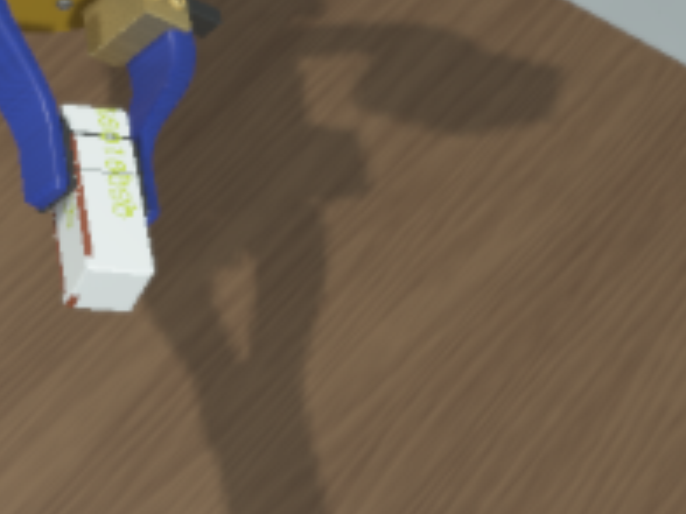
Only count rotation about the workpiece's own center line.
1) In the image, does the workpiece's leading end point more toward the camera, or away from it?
Toward
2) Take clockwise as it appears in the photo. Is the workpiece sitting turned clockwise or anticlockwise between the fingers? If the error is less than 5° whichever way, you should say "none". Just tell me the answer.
Anticlockwise
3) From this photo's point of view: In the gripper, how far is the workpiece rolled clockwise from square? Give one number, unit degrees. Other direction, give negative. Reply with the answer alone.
-21
